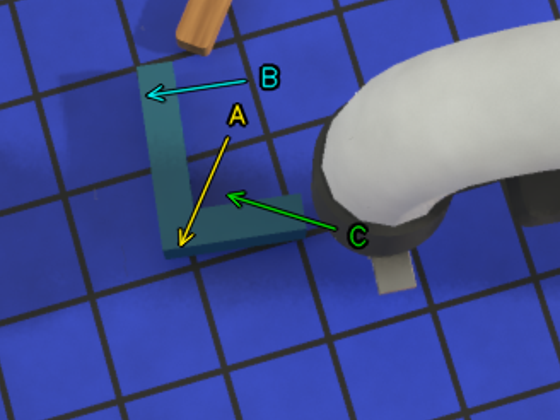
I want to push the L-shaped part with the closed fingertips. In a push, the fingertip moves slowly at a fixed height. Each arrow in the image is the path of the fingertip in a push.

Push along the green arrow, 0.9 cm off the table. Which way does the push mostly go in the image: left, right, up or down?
left

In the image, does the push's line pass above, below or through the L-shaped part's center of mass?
Through it

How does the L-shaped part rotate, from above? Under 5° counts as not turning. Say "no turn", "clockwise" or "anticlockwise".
no turn
